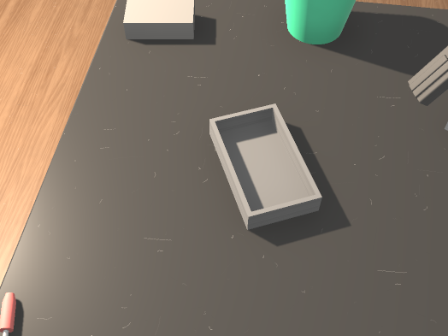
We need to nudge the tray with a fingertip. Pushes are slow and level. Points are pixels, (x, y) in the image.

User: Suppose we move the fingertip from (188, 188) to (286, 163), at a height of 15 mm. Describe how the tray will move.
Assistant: It slides, and turns counterclockwise by about 25° (seen from above).
